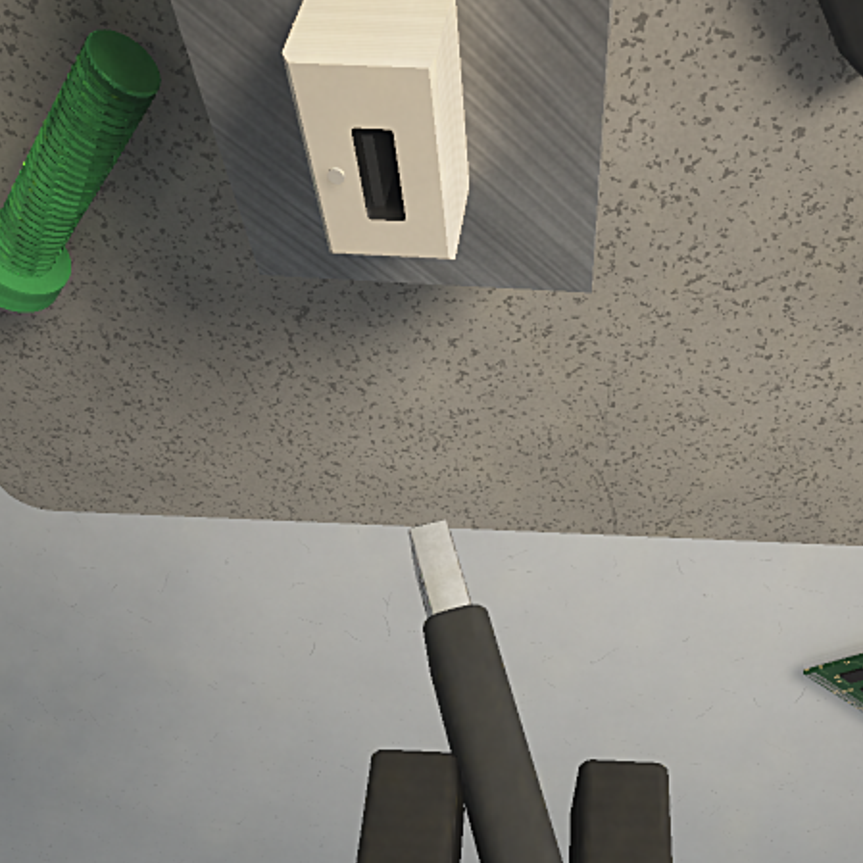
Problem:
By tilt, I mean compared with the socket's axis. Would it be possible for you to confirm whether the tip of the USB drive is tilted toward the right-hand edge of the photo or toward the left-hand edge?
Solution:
It is tilted toward the left-hand edge.
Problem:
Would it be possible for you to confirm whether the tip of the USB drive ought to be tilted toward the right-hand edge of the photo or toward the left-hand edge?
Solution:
It ought to be tilted toward the right-hand edge.
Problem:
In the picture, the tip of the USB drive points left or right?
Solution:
left
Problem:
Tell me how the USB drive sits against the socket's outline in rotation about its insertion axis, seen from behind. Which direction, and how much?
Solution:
Clockwise, 2.4 degrees
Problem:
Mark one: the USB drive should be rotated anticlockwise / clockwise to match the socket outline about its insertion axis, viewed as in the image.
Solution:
anticlockwise
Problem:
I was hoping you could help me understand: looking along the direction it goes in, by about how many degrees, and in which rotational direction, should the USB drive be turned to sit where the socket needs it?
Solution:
2.4° counterclockwise
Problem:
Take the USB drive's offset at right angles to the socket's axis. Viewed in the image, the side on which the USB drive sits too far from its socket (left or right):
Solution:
Right
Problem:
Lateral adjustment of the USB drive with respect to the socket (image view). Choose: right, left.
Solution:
Left
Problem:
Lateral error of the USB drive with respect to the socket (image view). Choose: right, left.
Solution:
Right
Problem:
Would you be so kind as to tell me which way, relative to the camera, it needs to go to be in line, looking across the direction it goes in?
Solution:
Toward the camera
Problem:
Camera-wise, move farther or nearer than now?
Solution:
Nearer
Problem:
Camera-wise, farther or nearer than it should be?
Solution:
Farther
